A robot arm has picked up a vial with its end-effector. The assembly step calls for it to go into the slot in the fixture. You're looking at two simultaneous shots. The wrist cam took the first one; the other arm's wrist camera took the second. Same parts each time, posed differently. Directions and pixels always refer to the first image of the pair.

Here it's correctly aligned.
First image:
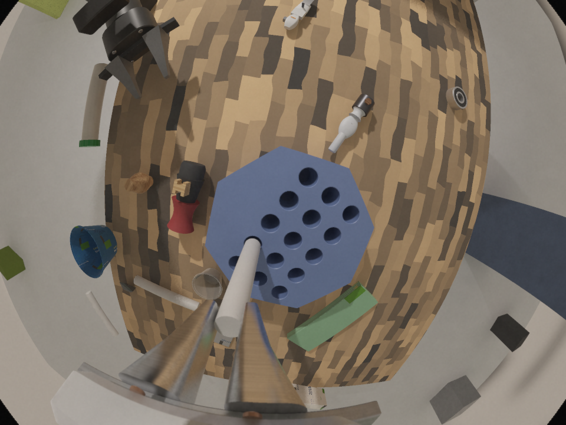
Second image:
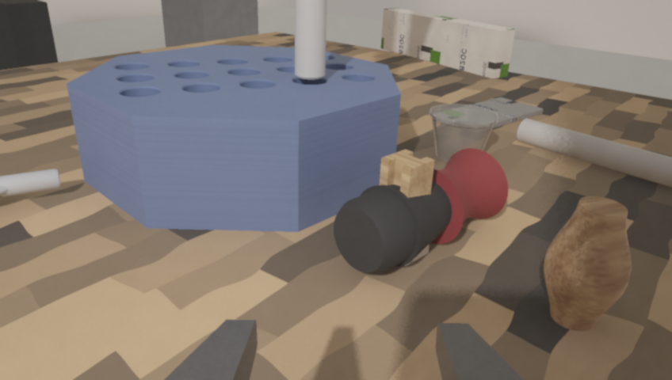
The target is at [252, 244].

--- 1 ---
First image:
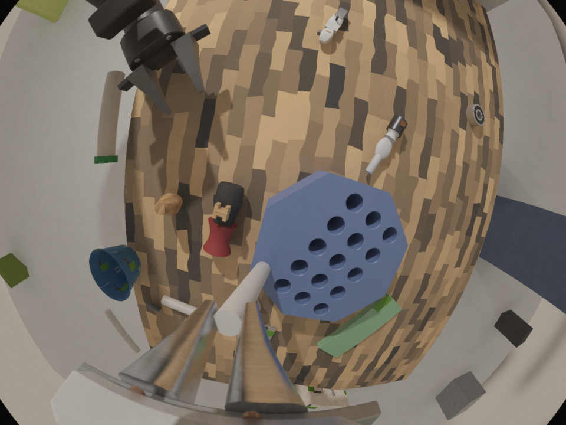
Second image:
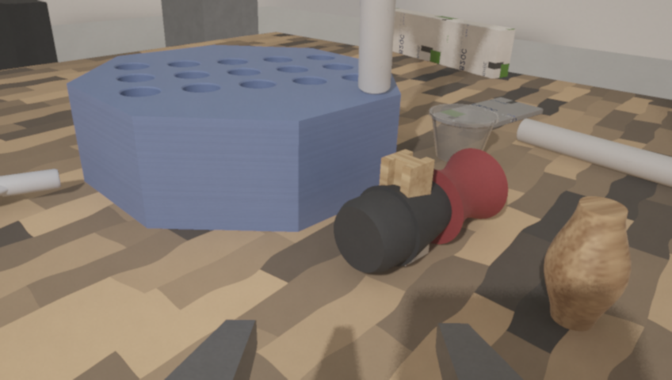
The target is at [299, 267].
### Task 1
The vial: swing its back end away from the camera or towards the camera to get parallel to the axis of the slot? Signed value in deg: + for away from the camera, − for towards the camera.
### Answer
+14
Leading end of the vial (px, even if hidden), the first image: [262, 269]

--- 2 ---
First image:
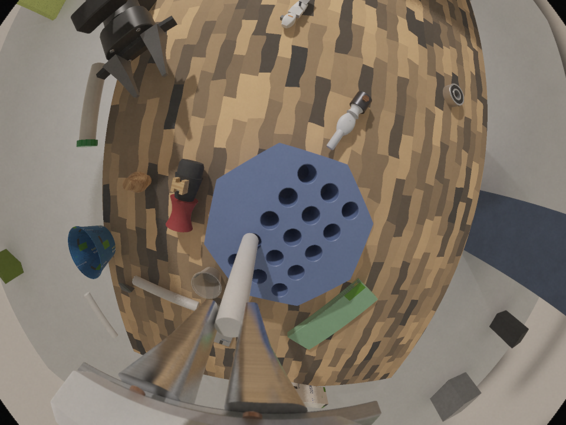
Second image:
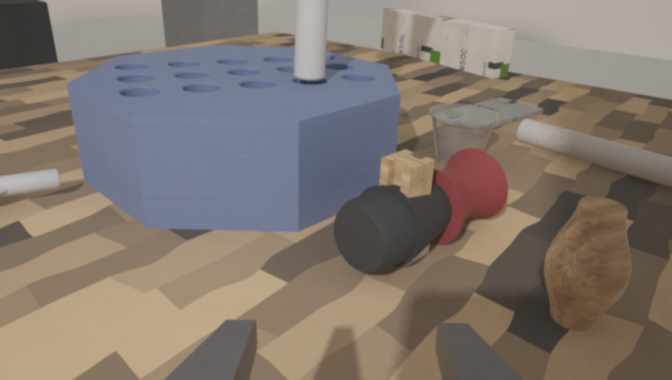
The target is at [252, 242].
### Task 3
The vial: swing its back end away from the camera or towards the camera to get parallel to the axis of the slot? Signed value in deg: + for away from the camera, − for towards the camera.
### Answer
-3
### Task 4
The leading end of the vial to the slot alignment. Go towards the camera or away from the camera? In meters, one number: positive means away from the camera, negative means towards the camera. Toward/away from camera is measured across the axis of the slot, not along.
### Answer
+0.002
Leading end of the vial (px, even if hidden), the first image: [250, 240]
